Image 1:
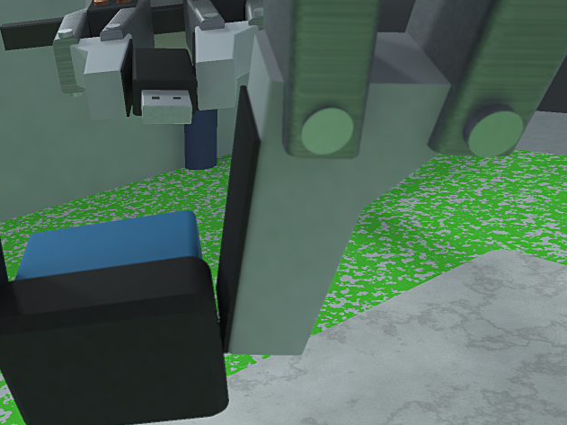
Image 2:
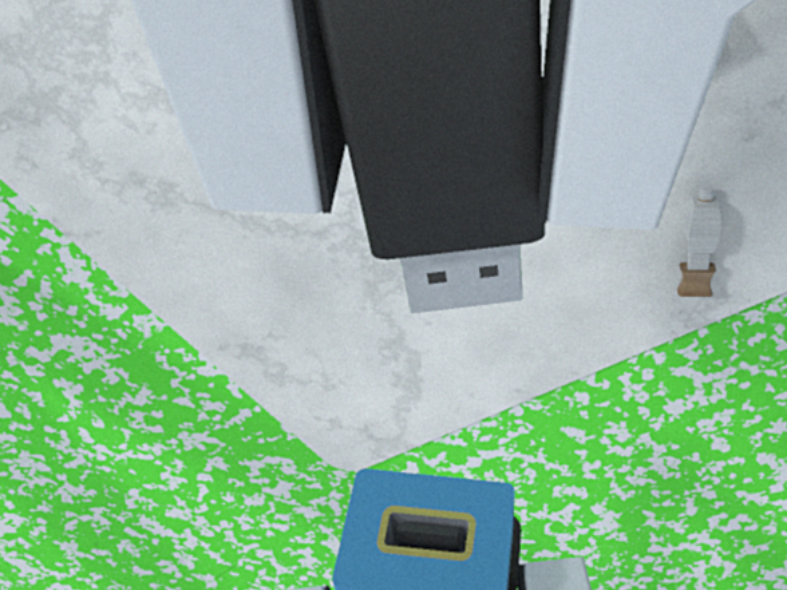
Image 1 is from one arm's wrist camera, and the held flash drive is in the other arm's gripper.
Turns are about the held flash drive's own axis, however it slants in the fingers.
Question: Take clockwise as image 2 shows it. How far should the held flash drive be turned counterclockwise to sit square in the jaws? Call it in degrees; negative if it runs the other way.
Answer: -8

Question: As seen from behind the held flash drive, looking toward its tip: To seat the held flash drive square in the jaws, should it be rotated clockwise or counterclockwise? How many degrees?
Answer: 8° clockwise
